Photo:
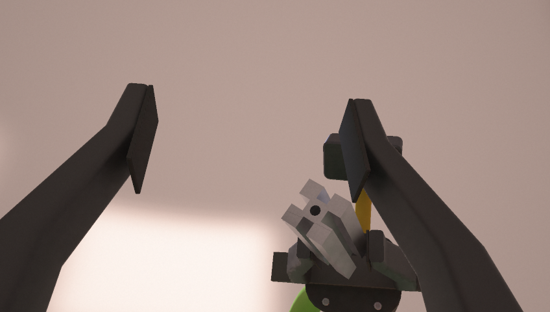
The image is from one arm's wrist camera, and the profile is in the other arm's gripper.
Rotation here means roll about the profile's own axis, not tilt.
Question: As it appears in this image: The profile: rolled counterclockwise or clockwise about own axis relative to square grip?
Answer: clockwise
